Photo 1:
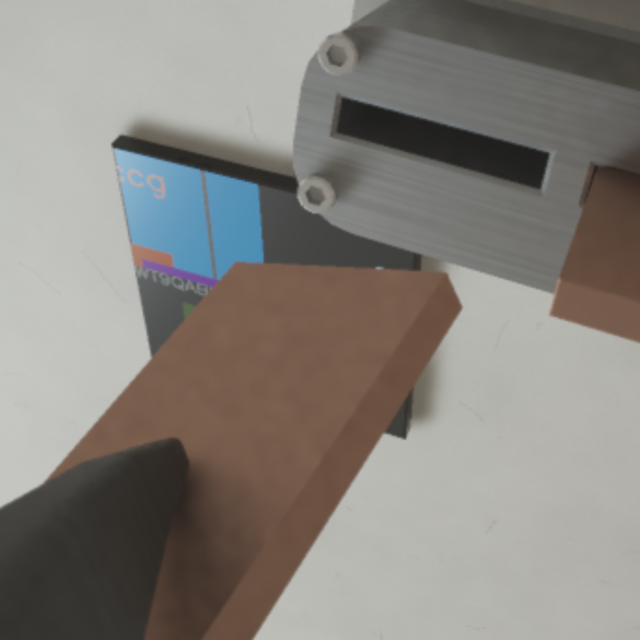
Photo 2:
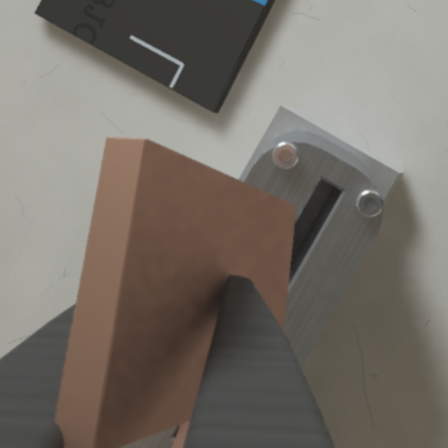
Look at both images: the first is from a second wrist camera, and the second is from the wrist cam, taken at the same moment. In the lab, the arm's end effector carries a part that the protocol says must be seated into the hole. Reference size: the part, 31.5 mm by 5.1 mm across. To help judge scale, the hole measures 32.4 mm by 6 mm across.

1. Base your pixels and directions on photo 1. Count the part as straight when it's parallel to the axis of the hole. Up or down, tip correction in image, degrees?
Down 20°
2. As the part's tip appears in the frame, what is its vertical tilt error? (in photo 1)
Tip tilted up
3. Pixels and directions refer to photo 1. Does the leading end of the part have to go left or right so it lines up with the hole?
Right
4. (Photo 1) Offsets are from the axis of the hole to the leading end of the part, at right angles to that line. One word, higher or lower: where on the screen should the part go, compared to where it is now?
higher
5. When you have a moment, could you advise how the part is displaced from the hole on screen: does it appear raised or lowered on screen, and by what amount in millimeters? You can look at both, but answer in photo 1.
Lowered, 3.5 mm
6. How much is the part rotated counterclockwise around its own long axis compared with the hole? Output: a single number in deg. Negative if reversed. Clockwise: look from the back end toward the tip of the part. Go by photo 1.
27
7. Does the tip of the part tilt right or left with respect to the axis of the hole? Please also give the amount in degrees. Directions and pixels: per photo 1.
Right, 12 degrees
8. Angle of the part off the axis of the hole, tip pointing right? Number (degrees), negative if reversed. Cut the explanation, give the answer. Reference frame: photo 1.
12
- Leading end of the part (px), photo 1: (342, 281)
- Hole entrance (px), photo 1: (438, 143)
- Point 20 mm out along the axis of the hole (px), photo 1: (400, 191)
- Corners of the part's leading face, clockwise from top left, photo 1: (236, 260), (447, 271), (463, 306), (254, 290)
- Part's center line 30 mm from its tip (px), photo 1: (186, 487)
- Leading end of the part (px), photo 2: (274, 292)
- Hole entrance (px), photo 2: (298, 244)
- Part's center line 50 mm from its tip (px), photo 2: (145, 287)
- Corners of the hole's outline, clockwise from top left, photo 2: (320, 179), (342, 191), (275, 309), (253, 297)
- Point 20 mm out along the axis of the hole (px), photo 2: (295, 269)
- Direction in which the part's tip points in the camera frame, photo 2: [0.25, 0.31, 0.92]
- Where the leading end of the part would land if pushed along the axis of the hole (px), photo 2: (285, 236)
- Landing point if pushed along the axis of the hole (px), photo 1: (432, 165)
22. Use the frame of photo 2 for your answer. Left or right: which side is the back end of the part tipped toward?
Left
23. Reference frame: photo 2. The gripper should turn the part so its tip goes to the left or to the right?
So the tip goes to the left.
